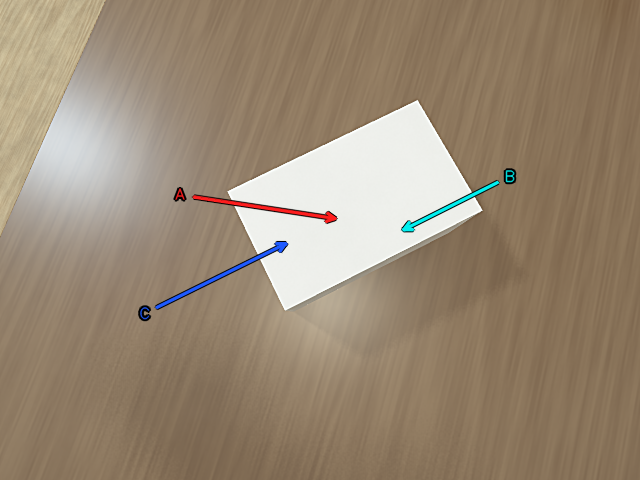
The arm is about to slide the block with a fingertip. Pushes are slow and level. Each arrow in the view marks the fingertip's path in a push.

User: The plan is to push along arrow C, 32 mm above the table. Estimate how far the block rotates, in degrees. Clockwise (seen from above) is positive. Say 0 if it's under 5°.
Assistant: 0
